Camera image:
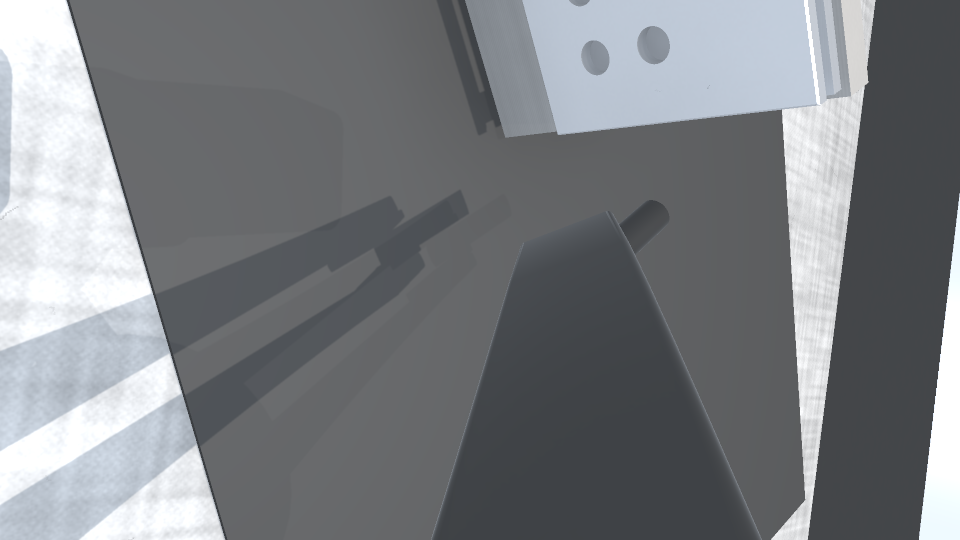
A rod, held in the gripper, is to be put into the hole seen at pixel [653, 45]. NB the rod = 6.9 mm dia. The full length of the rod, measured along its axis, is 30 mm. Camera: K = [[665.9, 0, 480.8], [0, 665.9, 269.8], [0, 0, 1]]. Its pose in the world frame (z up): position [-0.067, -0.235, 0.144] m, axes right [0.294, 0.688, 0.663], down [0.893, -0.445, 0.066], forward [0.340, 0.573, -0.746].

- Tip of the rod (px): [654, 214]
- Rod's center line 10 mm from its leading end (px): [630, 236]
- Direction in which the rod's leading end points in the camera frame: [0.64, -0.49, 0.59]
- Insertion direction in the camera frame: [0.69, -0.45, 0.57]
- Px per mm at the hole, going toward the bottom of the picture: 4.9
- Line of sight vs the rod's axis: 39 degrees
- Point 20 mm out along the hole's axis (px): [595, 72]
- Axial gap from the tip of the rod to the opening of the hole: 11.7 mm
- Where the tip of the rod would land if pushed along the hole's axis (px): [682, 194]

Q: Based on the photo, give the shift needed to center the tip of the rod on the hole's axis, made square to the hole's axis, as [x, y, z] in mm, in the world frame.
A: [-32.9, 0.0, 0.3]

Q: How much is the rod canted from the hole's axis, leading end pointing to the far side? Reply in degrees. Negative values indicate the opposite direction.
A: +2

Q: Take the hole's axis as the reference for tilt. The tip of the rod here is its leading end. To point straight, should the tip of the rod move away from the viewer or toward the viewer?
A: toward

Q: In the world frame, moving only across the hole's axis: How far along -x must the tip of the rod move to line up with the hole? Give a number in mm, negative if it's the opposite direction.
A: +32.9

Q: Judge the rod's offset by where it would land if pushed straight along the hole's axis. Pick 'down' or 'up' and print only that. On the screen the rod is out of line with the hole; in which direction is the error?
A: down

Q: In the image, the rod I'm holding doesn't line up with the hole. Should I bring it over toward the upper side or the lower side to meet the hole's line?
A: upper

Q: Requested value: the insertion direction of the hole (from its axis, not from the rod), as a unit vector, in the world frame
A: [0.00, 1.00, 0.00]

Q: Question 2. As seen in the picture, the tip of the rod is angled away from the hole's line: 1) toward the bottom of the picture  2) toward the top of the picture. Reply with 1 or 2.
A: 2

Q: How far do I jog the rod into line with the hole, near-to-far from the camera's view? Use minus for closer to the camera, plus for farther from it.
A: -12.3 mm
